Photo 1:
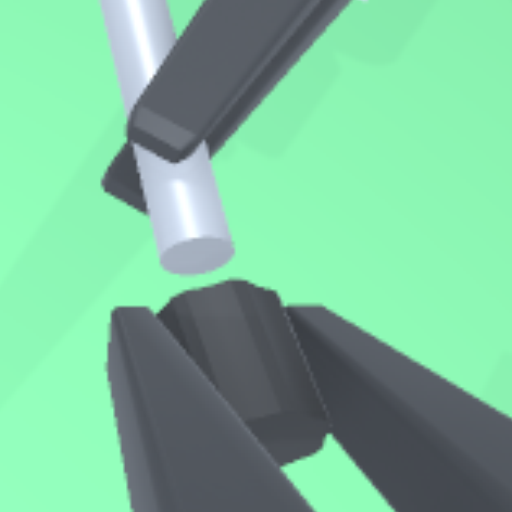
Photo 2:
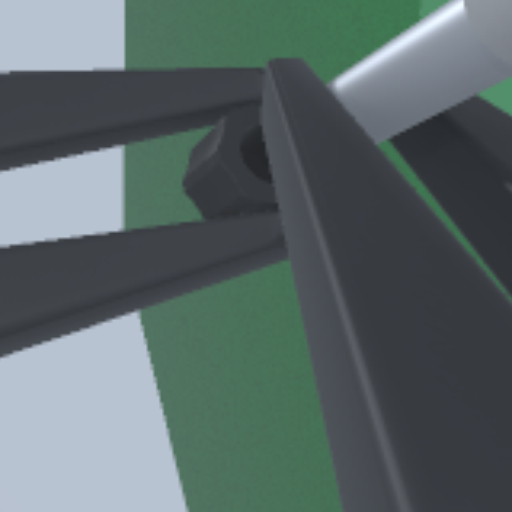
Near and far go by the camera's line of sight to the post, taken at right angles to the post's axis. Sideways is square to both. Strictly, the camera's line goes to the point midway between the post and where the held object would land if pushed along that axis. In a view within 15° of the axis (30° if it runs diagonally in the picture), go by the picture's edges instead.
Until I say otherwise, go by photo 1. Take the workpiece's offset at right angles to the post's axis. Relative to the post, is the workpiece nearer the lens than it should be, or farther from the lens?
Nearer
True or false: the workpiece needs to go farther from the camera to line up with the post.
True
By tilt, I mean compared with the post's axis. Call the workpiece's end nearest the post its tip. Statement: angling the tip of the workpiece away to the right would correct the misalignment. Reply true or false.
true
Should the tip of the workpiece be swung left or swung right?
It should be swung right.
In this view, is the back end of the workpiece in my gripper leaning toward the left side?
No
